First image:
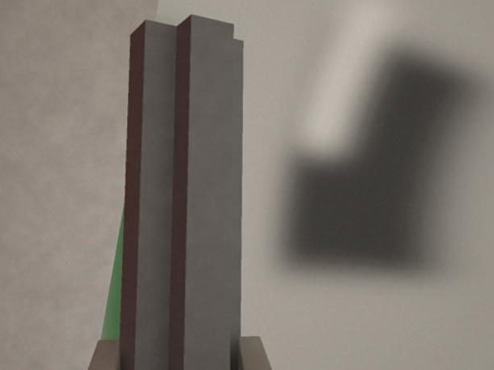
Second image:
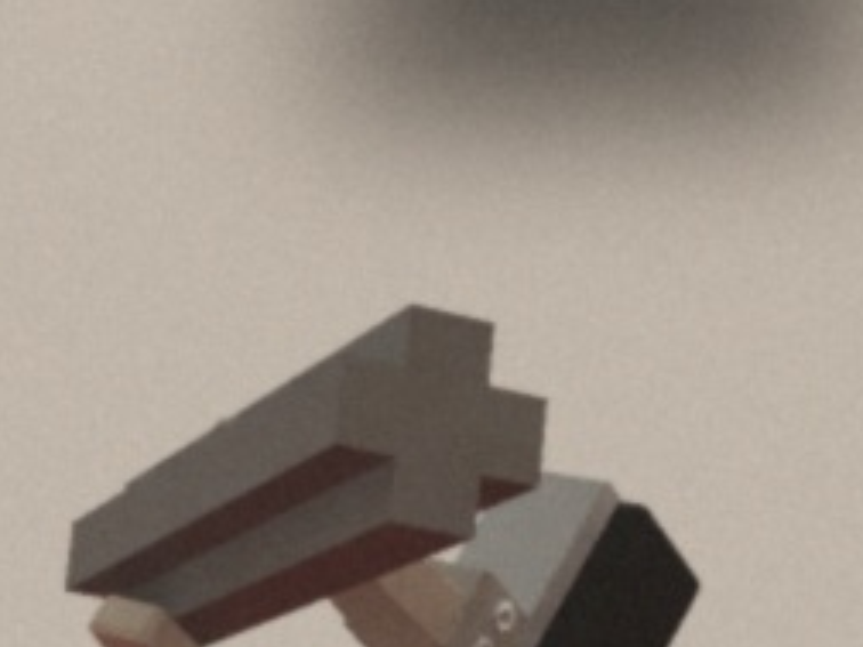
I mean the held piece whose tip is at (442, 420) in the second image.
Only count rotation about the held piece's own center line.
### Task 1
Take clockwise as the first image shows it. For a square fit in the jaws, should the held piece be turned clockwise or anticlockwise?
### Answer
Anticlockwise
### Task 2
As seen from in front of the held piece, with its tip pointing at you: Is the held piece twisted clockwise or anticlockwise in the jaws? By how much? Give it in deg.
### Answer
Anticlockwise, 25°
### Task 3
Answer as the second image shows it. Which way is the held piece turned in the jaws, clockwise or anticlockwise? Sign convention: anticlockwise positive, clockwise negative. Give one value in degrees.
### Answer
25
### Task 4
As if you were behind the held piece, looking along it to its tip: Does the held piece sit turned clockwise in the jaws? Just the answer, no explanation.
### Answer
Yes
